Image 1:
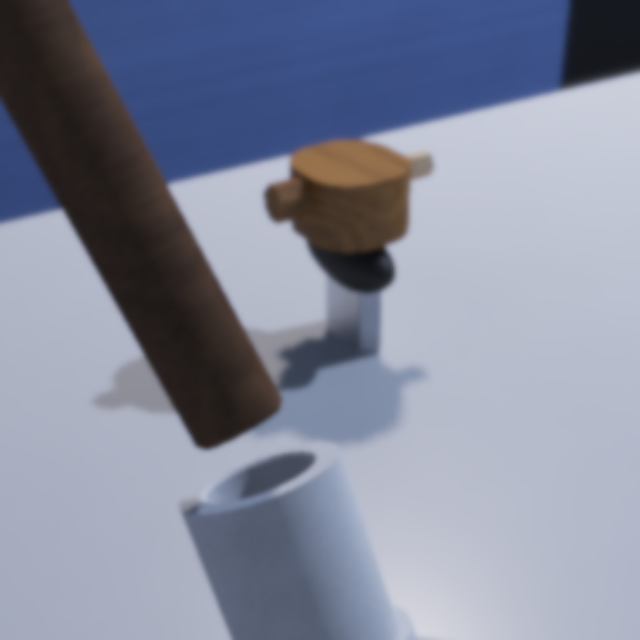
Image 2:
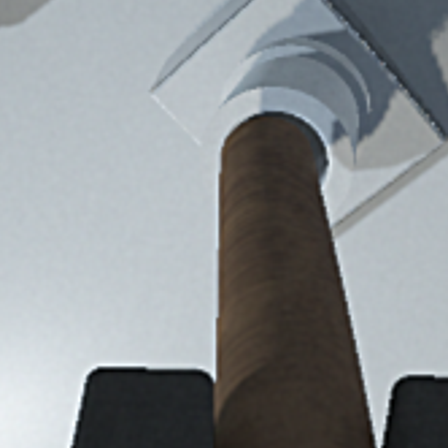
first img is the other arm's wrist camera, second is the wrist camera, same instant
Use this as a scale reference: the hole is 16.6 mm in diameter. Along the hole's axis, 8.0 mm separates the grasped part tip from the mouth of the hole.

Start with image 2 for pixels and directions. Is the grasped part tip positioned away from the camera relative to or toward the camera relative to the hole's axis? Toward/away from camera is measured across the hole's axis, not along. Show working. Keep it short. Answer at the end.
Image 2: tip at [266, 158], hole at [275, 162]
Image 1: tip at [242, 429], hole at [258, 476]
Let g be the gap along the axis, d the offset away from image 2's camera, and s the offset to the right in image 2
s ≈ -1.5 mm
In image 2 it looks 0.0 mm out along the axis: 0.31 g + 0.95 d + 0.02 s = 0.0
In image 1 it looks 6.9 mm out along the axis: 0.96 g + 0.24 d + 0.13 s = 6.9
Solving: g = 8.0 mm, d = -2.6 mm
So: toward

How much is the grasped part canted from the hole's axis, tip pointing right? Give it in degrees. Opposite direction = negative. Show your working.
Tip at [266, 158]
50 mm back along its center line: [285, 345]
If it were straight, that would be at [202, 304]
The difference has a component of 93.4 px right
At about 10.25 px/mm, that's 93.4 / 10.25 = 9.1 mm
Its back end leans asin(9.1 / 50) = 10° that way, so its tip points left
So: -10

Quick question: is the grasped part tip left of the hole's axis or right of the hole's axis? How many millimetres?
left, 1.5 mm
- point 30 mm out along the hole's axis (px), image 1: [184, 274]
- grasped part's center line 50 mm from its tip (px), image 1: [55, 90]
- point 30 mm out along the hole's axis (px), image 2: [248, 230]
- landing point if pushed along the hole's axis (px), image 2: [272, 144]
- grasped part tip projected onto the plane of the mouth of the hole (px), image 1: [261, 481]

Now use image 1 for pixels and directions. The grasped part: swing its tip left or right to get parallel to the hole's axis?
left

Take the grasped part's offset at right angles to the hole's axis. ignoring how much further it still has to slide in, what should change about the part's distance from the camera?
make it farther
